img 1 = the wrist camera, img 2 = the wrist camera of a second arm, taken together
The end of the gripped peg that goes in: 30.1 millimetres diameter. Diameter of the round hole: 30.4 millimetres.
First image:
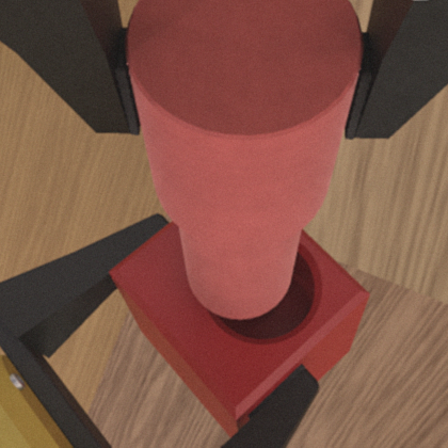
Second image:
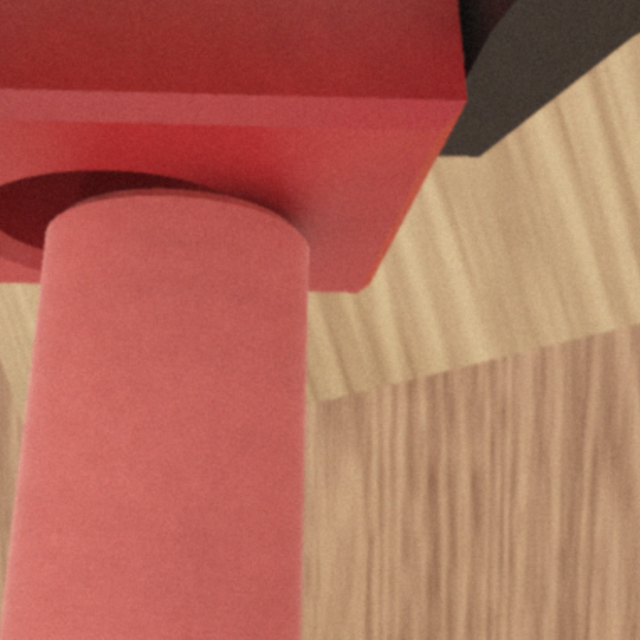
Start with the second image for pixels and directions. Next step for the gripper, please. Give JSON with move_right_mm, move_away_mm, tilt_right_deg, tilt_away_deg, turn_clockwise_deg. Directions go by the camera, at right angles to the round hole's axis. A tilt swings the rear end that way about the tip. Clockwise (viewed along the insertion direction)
{"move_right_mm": -7.5, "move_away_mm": 2.0, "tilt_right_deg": 3, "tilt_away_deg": -1, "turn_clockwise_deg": 0}
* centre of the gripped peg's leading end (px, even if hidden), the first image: x=239, y=269
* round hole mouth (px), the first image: x=262, y=284
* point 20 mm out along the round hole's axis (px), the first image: x=261, y=258
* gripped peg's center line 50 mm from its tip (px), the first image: x=240, y=193
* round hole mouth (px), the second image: x=112, y=231
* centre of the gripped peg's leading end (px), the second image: x=177, y=235
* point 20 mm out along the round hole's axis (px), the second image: x=105, y=399
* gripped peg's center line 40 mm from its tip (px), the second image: x=152, y=601
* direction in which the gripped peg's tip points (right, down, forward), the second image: [0.08, -0.92, 0.39]
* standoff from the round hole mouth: 1.0 mm
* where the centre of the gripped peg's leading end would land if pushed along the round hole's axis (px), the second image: x=177, y=227
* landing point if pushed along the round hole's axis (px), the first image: x=239, y=270
